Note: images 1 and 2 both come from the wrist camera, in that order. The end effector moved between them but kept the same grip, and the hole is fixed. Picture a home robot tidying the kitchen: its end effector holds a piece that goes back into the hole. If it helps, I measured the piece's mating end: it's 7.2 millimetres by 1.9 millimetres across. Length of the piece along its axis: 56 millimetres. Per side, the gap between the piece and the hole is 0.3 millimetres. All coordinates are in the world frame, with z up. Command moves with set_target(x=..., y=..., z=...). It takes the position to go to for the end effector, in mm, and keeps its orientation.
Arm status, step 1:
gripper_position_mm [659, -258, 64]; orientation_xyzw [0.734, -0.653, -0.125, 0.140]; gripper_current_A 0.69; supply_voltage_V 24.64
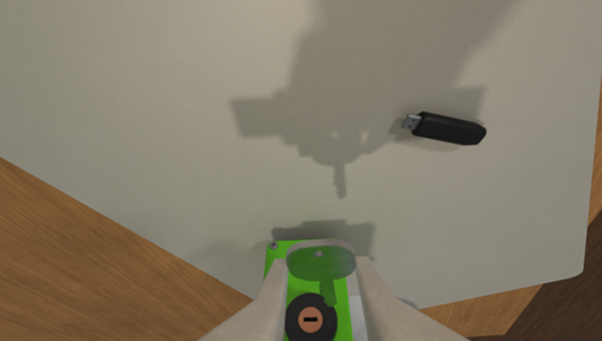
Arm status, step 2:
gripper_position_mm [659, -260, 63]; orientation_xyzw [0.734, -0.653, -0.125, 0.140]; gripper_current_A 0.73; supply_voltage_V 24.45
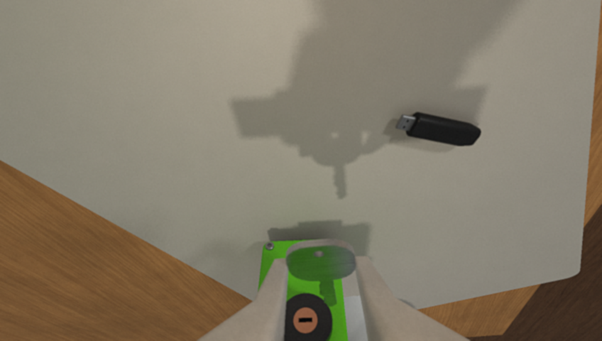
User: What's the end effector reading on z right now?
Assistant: 63 mm
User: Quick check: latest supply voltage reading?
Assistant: 24.45 V
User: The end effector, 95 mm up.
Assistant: set_target(x=659, y=-260, z=158)
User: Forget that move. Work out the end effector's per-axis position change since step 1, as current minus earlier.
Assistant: [0, -2, -1]
